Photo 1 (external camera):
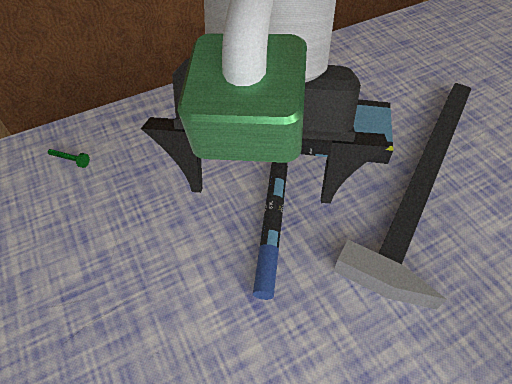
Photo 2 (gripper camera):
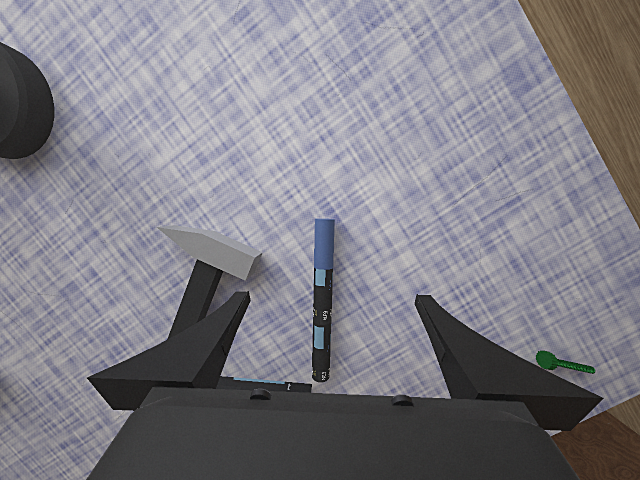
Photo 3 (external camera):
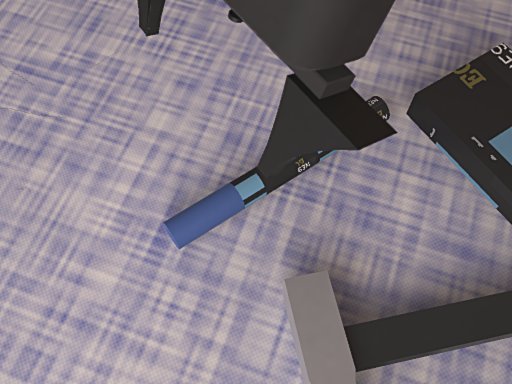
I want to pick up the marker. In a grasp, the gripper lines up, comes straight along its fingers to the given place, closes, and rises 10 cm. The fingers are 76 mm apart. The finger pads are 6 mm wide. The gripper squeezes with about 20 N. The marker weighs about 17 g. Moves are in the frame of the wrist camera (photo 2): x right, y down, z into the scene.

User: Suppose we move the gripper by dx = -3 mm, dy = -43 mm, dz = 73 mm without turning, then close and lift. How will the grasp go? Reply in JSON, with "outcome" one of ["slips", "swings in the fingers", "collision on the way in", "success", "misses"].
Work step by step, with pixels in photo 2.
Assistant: Open fingertips: (273, 218) and (371, 219)
Their height above the table: 15 mm
Way in: clear.
The fingers overlap it by 2 mm from their tips.
They meet a corner or a slope.
That's too steep for friction to hold.
Answer: {"outcome": "slips"}

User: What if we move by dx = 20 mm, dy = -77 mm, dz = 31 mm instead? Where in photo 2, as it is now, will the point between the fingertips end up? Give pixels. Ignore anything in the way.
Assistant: (361, 155)

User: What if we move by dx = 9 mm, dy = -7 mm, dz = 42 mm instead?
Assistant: (342, 270)
